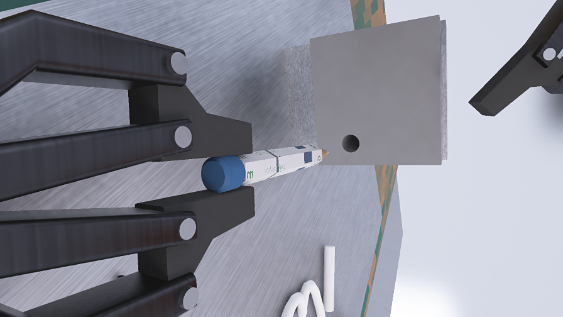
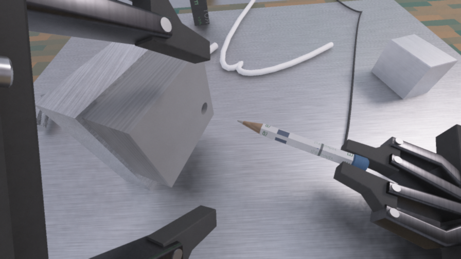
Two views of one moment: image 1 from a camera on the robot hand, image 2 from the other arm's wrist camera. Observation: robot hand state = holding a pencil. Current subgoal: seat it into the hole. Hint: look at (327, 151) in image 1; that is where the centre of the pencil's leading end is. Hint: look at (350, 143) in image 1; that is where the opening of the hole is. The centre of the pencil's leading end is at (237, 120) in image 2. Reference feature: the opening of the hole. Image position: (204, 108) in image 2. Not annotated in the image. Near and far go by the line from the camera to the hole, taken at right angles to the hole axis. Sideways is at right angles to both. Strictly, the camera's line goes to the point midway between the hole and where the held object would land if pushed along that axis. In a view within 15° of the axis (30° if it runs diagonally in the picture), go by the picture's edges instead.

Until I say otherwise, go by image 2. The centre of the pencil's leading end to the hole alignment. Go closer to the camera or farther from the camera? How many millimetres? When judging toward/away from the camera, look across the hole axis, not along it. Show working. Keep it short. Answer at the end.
Image 2: leading end at (237, 120), hole at (204, 108)
Image 1: leading end at (327, 151), hole at (350, 143)
Let g be the gap along the axis, d the offset away from image 2's camera, and s the offset downward in image 2
s ≈ 2.2 mm
In image 2 it looks 26.1 mm out along the axis: 0.91 g + 0.4 d = 26.1
In image 1 it looks 11.5 mm out along the axis: 0.3 g + 0.93 d + 0.2 s = 11.5
Solving: g = 27.3 mm, d = 3.1 mm
Answer: 3.1 mm closer
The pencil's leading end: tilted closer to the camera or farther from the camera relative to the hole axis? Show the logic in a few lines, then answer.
If it were straight, the pencil would be seen about 76° from end-on
It's seen about 73° from end-on
Its rear end leans 76 - 73 = 3° closer to the camera, so its leading end points farther from the camera
Answer: Farther
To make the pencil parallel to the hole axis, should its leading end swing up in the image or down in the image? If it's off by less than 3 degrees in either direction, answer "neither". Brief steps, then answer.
Leading end at (237, 120)
50 mm back along its center line: (304, 144)
If it were straight, that would be at (305, 138)
The difference has a component of 5.3 px down in the image
At about 1.46 px/mm, that's 5.3 / 1.46 = 3.6 mm
Its rear end leans asin(3.6 / 50) = 4° that way, so its leading end points up in the image
Answer: Down
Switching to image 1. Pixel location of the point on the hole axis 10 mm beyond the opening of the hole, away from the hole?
(345, 146)
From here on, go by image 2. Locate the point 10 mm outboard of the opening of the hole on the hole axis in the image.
(216, 111)
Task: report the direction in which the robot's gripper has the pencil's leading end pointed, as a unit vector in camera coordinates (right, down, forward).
[-0.89, -0.33, 0.31]
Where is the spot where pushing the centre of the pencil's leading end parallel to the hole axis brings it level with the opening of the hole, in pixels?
(205, 111)
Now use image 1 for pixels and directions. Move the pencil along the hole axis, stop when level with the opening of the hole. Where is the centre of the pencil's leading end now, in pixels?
(343, 144)
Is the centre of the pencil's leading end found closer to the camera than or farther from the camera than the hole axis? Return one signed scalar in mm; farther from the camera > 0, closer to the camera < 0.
+3.7
